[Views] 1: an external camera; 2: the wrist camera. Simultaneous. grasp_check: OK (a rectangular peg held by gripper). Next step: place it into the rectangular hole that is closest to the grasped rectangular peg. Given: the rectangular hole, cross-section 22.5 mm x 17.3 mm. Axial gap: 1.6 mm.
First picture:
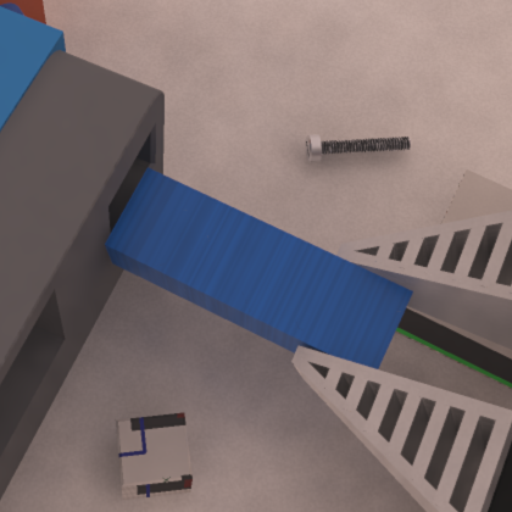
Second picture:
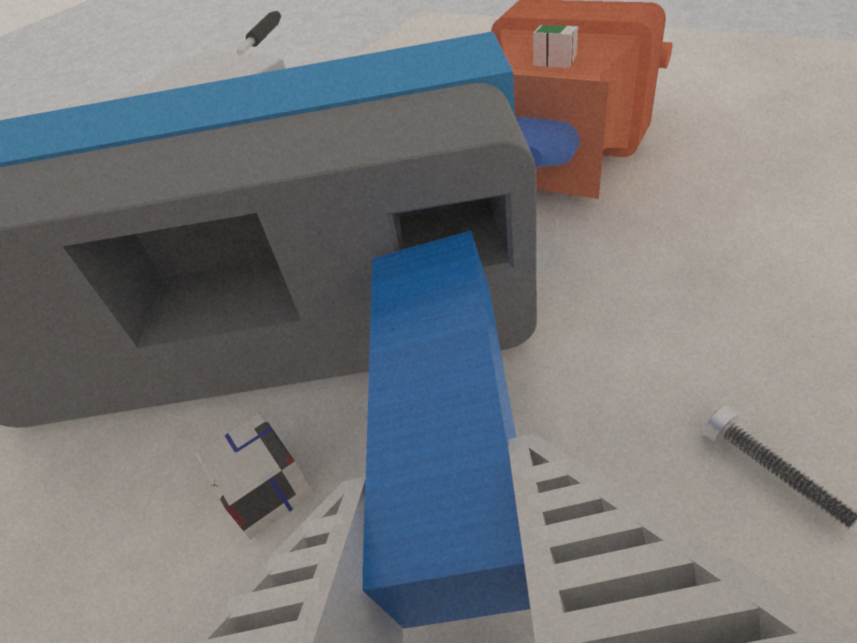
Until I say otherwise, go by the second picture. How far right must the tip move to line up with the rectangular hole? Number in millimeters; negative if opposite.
6

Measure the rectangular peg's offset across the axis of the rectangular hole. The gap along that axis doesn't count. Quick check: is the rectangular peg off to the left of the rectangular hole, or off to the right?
It's off to the left.

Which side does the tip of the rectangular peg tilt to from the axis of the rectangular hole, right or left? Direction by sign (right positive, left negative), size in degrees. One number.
3

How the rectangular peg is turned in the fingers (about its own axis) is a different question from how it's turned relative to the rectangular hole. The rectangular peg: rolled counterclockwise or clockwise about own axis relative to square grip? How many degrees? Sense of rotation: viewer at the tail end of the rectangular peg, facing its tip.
0°

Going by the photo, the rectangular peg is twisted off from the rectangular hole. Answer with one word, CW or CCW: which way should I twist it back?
CW

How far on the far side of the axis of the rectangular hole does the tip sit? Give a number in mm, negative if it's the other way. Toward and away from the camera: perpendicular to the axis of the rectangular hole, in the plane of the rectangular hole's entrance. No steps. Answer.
6

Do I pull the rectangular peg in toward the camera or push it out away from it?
Pull it in toward the camera, 6 mm.

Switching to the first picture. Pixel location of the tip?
[129, 216]

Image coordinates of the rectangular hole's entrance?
[133, 183]

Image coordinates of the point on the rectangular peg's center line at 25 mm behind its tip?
[224, 261]

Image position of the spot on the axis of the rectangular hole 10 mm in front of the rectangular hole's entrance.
[172, 200]

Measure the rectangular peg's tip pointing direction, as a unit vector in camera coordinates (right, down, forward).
[-0.89, -0.41, 0.20]

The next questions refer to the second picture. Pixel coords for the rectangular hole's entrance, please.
[453, 242]

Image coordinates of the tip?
[432, 272]

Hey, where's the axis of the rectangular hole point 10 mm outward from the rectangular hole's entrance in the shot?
[460, 273]

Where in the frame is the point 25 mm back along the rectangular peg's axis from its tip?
[439, 361]

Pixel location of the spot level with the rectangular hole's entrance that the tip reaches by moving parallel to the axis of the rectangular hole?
[431, 268]

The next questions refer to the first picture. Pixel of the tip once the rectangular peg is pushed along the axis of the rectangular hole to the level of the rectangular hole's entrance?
[123, 213]

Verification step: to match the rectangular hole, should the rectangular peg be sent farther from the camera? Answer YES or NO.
NO

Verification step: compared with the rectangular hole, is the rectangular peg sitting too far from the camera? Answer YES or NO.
YES

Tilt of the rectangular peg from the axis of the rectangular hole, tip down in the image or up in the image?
Up

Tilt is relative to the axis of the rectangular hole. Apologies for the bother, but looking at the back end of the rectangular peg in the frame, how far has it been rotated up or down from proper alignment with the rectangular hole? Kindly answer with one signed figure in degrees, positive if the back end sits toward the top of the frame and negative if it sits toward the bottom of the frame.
-2°
